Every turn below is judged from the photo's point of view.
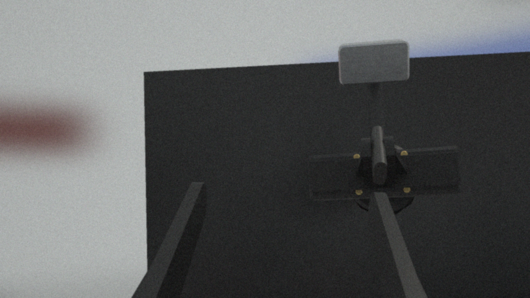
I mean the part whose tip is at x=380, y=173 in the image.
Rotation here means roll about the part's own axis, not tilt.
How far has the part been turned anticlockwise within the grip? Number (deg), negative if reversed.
-10
